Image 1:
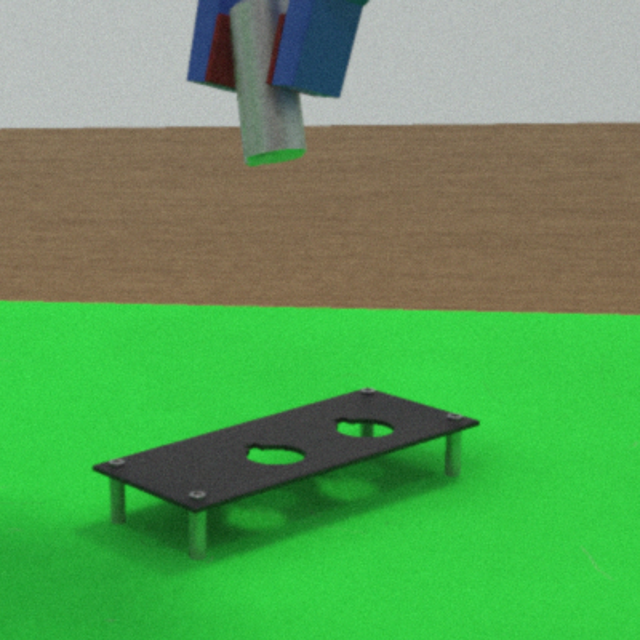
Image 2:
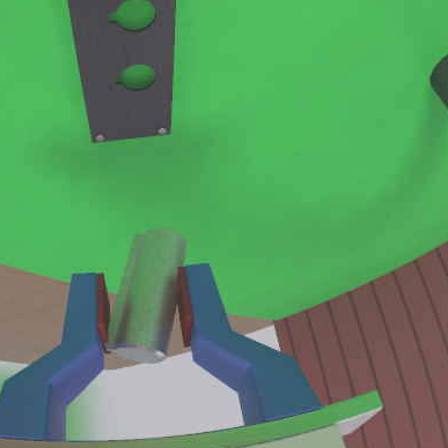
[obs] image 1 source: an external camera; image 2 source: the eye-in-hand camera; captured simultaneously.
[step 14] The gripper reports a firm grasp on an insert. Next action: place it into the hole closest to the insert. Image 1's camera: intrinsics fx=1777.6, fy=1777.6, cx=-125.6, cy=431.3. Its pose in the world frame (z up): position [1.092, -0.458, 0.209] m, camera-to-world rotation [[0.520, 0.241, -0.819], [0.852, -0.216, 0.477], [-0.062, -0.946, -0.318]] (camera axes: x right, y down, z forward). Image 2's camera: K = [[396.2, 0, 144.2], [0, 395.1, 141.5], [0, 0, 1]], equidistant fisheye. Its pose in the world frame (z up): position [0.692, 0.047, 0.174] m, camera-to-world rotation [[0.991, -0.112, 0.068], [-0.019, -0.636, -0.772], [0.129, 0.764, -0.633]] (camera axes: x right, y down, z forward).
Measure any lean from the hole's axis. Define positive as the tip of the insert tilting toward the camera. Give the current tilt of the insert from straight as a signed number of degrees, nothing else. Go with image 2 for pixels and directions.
-11
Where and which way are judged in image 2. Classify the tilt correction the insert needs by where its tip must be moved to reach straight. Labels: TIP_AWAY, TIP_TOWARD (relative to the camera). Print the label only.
TIP_TOWARD
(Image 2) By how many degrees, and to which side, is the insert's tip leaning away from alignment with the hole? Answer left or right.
18 degrees, right
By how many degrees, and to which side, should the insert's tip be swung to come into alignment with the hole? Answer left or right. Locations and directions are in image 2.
18 degrees, left
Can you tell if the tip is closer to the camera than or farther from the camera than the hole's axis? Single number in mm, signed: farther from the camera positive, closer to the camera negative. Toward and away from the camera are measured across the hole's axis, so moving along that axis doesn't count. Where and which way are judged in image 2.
-0.4
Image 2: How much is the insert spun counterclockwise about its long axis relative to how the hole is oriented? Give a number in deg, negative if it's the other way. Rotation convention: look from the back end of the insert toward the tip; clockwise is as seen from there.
0
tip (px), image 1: [276, 158]
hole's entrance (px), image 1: [275, 454]
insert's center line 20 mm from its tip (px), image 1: [269, 91]
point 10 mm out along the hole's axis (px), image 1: [275, 423]
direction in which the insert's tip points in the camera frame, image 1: [0.11, 0.99, -0.04]
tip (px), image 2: [164, 239]
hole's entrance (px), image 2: [138, 78]
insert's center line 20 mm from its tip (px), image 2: [154, 285]
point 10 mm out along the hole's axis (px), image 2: [140, 91]
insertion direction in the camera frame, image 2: [-0.13, -0.76, 0.63]
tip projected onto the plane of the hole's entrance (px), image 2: [136, 77]
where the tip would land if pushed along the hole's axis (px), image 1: [273, 453]
